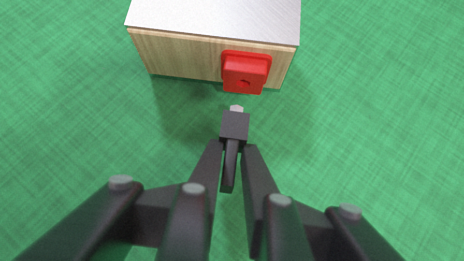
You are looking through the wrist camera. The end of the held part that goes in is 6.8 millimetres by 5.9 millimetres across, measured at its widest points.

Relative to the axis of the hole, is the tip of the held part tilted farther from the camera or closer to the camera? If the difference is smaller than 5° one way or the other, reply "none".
farther

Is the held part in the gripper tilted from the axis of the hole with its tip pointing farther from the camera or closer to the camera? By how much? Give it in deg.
farther, 7°

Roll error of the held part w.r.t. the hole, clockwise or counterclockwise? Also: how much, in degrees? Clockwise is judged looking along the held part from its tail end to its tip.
Can't tell exactly from this view: somewhere between 21° clockwise and 10° counterclockwise. I'd look again from closer, or from another side.

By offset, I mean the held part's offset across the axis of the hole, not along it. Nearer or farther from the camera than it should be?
farther

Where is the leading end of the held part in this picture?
[236, 108]

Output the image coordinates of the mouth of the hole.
[243, 83]

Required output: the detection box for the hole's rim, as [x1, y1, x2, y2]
[236, 79, 250, 87]

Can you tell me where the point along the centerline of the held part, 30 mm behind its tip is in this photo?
[228, 171]

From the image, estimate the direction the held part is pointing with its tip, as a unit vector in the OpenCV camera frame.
[0.12, -0.89, 0.45]

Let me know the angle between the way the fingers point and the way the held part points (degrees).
52°

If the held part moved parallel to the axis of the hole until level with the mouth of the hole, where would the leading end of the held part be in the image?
[239, 86]
